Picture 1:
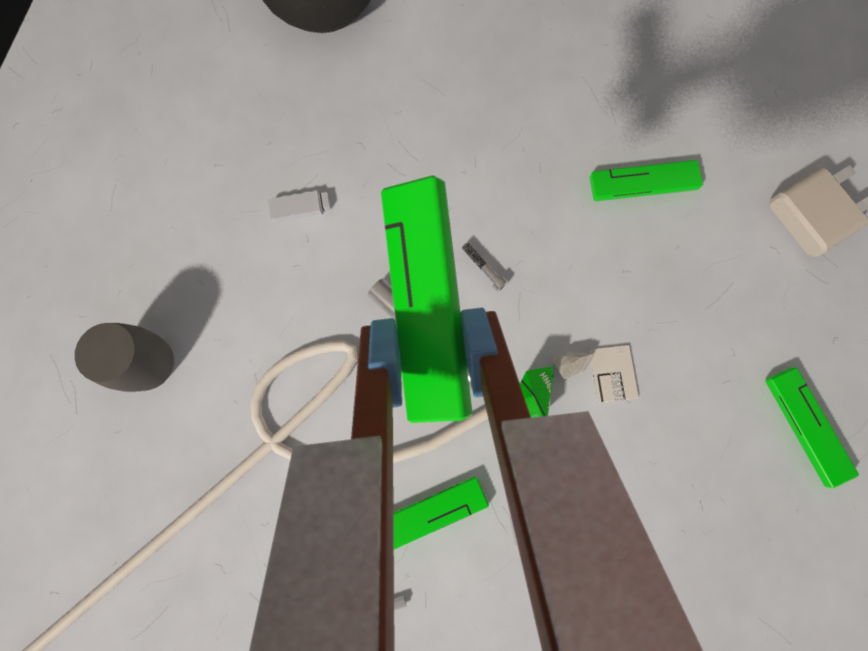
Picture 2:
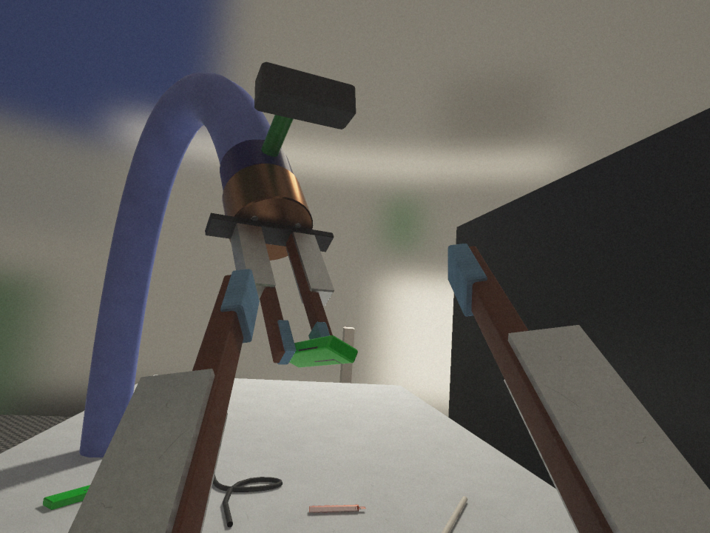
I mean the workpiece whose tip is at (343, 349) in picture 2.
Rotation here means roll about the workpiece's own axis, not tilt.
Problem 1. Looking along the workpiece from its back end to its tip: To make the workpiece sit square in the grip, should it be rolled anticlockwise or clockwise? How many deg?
clockwise, 26°

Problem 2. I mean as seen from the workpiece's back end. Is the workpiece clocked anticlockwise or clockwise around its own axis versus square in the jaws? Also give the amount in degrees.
anticlockwise, 26°

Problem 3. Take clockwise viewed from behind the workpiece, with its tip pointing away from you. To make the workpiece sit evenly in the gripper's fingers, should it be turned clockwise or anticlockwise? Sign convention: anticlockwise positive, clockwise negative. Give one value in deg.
-26

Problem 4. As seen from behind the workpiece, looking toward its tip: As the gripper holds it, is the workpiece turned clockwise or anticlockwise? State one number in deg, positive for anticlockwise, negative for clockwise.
26
